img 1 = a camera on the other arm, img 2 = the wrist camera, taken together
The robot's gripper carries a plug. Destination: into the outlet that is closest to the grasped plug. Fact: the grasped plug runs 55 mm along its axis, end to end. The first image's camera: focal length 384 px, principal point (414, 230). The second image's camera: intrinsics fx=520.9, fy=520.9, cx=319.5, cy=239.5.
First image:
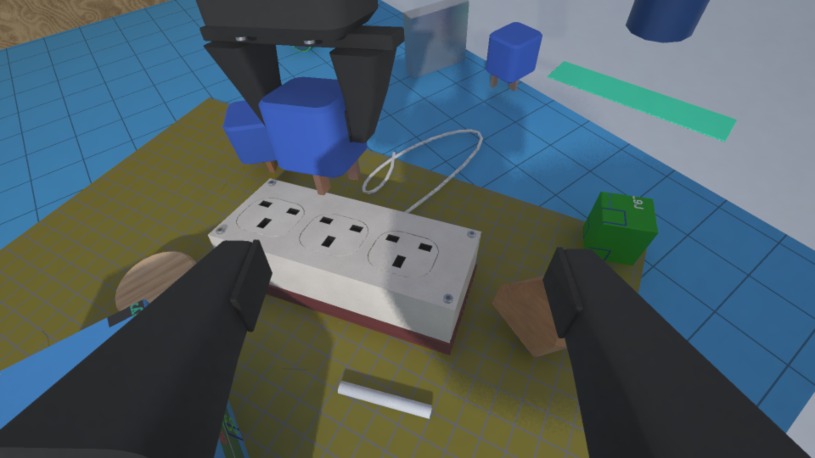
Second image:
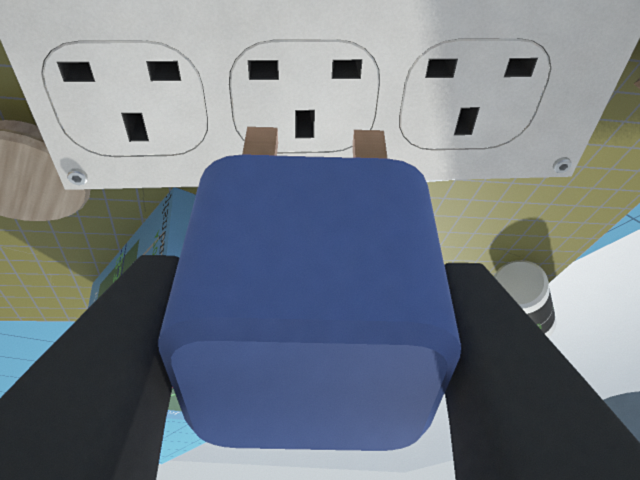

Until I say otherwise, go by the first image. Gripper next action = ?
Tilt the plug's rear end 4 deg to the right and 3 deg nearer to the camera, pivoting on its tip. Shift the plug 2.7 mm to the left and 3.8 mm nearer to the camera. Then guide it straight in.
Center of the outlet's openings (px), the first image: (334, 233)
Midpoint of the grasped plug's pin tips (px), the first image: (331, 184)
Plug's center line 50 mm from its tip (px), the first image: (311, 101)
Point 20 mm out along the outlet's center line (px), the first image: (330, 209)
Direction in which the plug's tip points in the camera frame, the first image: [0.05, 0.75, 0.66]
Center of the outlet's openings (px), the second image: (305, 101)
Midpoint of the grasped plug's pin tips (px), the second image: (314, 170)
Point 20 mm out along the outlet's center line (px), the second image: (309, 144)
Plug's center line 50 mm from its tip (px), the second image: (309, 372)
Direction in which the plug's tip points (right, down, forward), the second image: [0.01, -0.73, 0.69]
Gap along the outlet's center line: 35.9 mm
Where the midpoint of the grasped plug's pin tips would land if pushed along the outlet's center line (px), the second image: (305, 86)
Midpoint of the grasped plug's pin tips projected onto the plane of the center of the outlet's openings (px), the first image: (337, 229)

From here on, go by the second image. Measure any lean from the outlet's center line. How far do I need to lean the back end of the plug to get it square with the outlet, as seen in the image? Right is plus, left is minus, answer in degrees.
5°

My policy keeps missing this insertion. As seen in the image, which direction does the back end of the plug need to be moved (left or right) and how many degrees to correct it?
Right, 5 degrees
